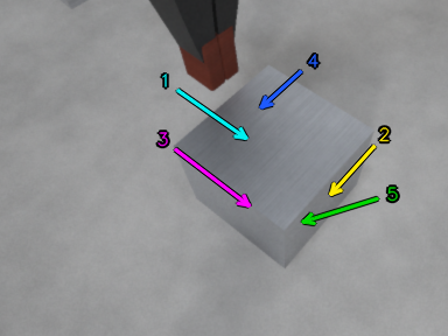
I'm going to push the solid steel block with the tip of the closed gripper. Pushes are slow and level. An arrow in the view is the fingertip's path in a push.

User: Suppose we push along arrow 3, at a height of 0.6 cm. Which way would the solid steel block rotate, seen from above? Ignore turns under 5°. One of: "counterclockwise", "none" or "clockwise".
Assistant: counterclockwise
